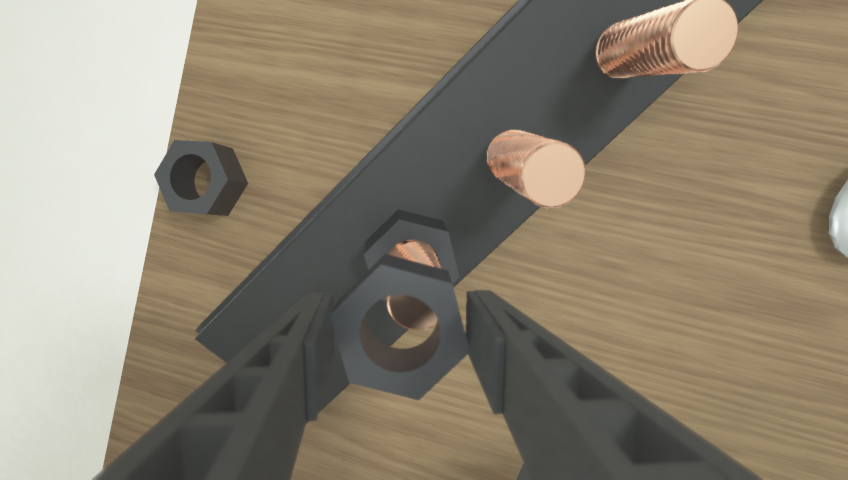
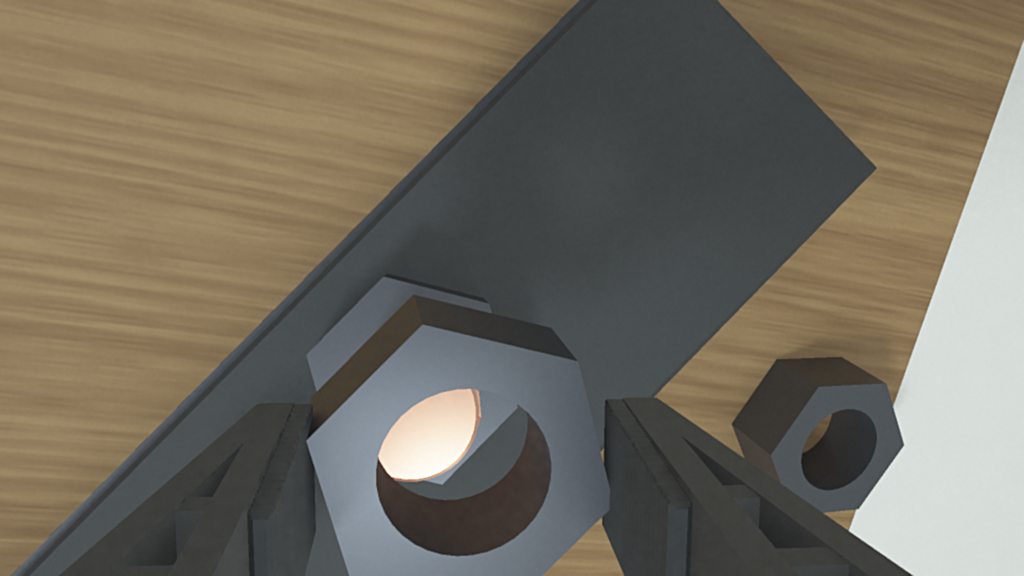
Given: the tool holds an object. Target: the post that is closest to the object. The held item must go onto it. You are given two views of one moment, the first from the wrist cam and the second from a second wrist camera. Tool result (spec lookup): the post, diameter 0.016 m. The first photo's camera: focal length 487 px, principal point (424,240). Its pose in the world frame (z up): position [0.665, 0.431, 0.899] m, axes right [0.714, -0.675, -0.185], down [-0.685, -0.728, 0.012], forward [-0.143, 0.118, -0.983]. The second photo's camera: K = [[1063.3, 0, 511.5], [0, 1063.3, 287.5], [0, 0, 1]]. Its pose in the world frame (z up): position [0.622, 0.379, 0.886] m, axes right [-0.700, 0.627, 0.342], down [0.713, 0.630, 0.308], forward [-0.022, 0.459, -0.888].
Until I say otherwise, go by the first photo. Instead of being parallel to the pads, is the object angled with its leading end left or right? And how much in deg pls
4° right
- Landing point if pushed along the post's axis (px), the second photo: (449,415)

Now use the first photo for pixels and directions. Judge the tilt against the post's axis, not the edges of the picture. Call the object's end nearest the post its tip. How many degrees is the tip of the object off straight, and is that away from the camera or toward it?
9°, away from the camera

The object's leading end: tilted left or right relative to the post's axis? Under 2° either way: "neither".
Right
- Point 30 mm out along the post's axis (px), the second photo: (406,475)
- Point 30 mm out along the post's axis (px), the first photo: (430,367)
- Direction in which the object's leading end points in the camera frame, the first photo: [-0.01, -0.14, 0.99]
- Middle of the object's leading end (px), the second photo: (450,426)
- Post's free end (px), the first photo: (418,302)

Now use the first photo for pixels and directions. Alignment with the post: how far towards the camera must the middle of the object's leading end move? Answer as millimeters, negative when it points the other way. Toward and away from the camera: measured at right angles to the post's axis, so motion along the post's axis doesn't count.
-1

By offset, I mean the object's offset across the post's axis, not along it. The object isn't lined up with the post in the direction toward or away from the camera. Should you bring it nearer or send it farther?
Farther
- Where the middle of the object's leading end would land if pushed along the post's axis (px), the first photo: (401,302)
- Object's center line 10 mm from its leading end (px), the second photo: (460,460)
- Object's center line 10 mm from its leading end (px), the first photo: (400,328)
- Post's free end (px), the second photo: (410,414)
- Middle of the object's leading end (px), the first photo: (402,314)
